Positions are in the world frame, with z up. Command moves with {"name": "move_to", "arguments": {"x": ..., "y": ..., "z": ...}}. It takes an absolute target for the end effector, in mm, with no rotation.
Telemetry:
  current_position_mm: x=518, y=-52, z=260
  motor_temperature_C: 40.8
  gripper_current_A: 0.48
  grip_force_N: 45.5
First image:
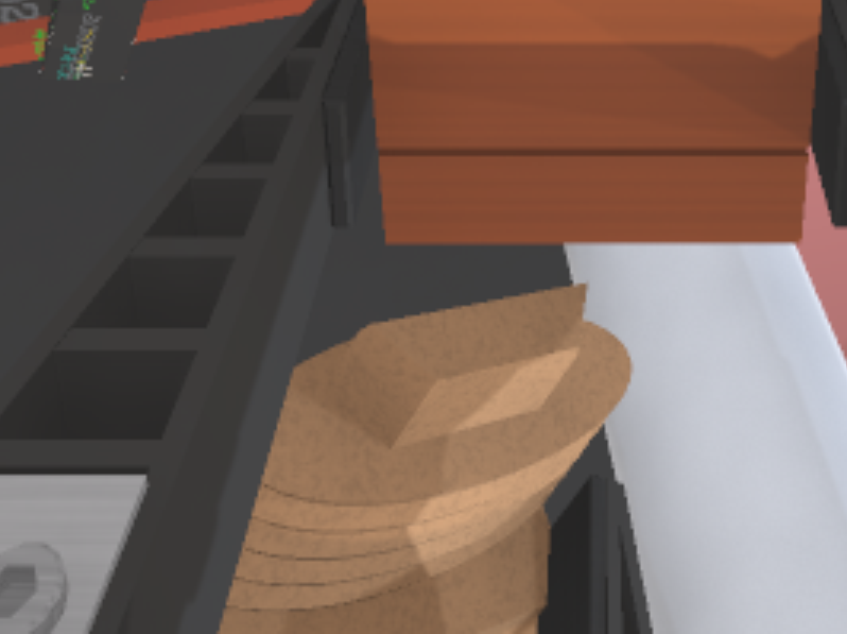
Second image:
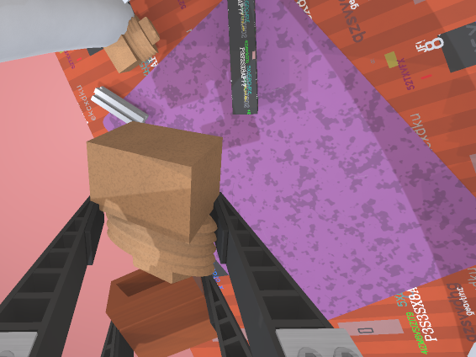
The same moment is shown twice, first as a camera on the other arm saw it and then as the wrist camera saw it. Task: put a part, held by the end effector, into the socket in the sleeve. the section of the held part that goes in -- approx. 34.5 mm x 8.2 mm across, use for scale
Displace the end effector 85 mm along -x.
{"name": "move_to", "arguments": {"x": 433, "y": -52, "z": 260}}
